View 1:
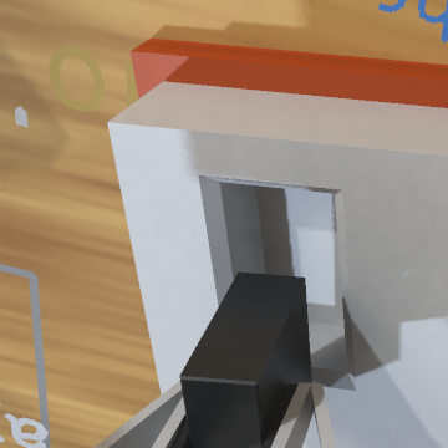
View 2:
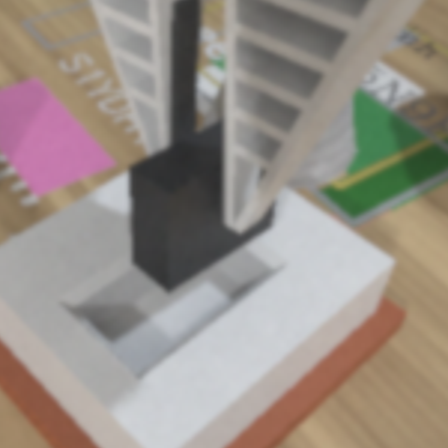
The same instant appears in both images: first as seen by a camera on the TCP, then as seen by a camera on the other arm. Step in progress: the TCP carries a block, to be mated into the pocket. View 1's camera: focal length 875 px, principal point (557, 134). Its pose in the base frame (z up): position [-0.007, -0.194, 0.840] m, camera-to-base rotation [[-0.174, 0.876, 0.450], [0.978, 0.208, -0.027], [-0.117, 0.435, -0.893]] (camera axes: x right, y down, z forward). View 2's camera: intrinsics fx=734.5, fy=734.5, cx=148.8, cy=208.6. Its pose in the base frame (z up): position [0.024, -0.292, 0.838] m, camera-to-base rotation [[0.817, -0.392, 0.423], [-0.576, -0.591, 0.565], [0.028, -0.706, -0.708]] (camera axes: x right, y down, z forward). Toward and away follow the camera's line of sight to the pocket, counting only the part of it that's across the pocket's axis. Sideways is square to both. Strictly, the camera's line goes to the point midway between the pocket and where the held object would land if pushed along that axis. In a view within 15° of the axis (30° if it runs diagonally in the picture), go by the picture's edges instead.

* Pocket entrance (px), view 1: (281, 288)
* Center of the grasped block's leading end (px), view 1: (278, 340)
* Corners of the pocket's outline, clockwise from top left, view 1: (213, 188), (329, 200), (343, 379), (239, 367)
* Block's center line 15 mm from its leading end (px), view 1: (242, 420)
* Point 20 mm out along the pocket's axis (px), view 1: (216, 385)
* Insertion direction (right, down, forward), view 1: [0.12, -0.43, 0.89]
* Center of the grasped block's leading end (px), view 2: (204, 246)
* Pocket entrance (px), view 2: (176, 280)
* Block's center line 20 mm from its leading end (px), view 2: (208, 149)
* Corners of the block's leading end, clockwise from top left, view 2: (131, 264), (235, 203), (272, 228), (168, 295)
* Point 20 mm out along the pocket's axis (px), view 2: (184, 194)
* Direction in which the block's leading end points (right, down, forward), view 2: [0.01, 0.77, 0.64]
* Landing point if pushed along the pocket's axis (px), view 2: (202, 260)
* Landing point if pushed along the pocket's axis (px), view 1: (288, 325)
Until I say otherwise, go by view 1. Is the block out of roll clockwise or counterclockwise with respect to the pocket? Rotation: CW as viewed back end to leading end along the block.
Clockwise
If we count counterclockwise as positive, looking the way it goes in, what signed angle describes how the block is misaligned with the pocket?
-2.1°
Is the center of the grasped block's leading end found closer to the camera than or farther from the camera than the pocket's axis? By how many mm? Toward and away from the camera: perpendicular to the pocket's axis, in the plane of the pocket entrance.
Farther, 5 mm
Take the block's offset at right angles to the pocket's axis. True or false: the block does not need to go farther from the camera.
True
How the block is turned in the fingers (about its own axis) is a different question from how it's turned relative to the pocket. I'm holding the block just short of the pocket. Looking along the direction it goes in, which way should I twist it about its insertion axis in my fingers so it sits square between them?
Counterclockwise
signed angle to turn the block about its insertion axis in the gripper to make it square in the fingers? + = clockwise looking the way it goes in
-2.8°
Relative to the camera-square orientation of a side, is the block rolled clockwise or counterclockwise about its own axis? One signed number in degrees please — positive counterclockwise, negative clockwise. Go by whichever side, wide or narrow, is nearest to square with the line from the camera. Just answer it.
21.6
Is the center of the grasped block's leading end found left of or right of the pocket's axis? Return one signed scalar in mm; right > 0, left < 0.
4
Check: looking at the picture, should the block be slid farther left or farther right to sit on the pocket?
Farther left
